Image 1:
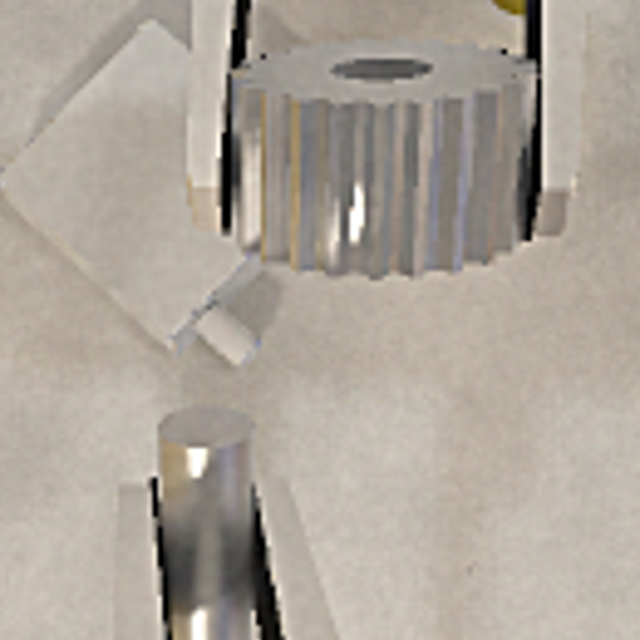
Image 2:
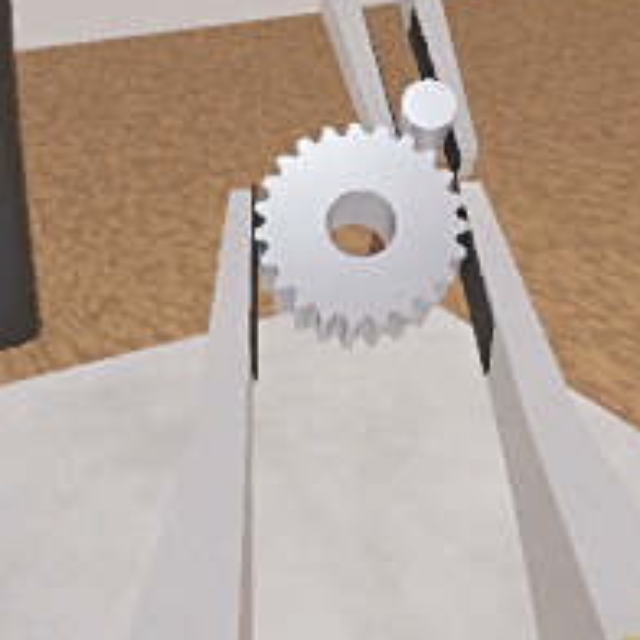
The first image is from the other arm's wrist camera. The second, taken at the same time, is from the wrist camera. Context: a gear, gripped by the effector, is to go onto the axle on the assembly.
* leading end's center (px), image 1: [375, 231]
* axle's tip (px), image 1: [206, 426]
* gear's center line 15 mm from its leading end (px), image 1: [381, 77]
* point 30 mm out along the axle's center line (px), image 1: [203, 84]
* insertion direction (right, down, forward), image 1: [0.05, 0.87, 0.49]
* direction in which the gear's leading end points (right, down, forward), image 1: [0.06, 0.88, 0.46]
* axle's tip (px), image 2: [429, 104]
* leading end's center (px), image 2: [354, 254]
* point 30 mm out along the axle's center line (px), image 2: [454, 10]
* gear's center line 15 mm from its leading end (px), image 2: [360, 224]
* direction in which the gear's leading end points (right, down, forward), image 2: [0.02, 0.27, 0.96]
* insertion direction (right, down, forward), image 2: [0.03, 0.30, 0.95]
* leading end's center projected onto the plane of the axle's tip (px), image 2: [351, 270]
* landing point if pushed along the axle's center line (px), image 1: [372, 312]

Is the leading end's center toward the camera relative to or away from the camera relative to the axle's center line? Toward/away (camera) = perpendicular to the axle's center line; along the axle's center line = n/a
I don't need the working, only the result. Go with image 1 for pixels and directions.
away

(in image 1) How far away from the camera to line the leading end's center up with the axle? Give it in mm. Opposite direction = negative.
-26.9

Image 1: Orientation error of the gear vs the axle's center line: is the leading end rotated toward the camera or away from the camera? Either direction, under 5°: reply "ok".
ok

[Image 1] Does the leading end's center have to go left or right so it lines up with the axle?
left

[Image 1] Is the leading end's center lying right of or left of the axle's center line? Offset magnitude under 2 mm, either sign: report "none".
right

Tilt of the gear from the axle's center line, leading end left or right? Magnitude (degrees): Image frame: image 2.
left, 1°
